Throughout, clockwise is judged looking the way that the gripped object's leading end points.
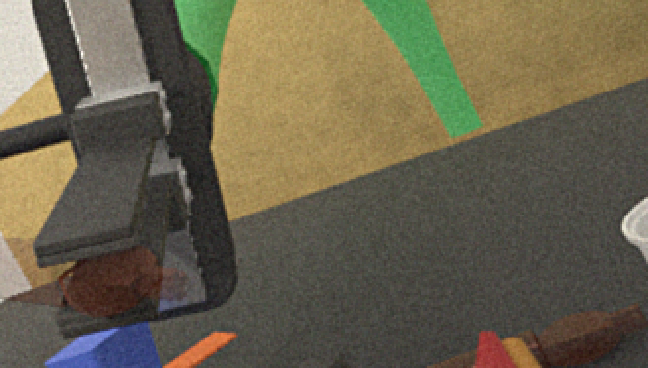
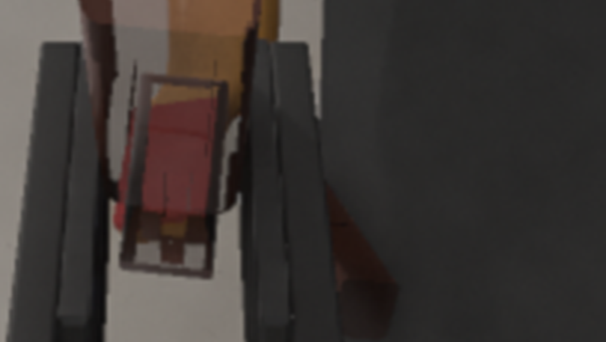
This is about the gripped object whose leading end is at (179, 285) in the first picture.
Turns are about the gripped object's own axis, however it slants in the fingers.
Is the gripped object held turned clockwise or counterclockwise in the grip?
clockwise
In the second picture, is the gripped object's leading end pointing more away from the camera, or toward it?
away
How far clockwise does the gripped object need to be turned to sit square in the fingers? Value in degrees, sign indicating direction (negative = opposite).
-6
